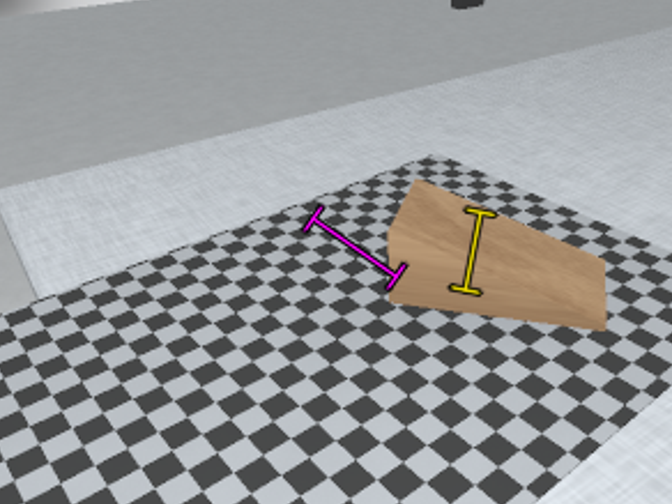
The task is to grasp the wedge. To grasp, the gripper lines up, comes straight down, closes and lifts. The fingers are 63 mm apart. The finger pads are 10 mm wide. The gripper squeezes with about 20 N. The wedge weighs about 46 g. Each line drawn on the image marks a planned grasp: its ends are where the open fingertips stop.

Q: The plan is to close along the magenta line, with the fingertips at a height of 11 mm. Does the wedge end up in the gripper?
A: No.
